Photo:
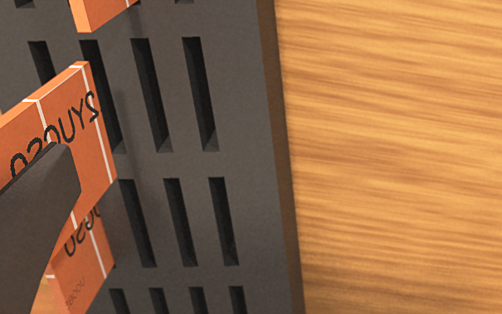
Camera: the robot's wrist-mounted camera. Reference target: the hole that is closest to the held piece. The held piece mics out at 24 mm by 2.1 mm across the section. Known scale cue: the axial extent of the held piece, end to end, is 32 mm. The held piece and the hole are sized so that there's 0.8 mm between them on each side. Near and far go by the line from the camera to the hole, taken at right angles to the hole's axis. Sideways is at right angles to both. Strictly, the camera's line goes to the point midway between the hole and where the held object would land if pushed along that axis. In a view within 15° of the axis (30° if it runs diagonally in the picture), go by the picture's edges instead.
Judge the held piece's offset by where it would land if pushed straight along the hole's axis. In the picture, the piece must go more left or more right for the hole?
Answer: More left
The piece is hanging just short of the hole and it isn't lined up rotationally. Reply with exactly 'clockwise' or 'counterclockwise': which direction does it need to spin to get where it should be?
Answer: counterclockwise
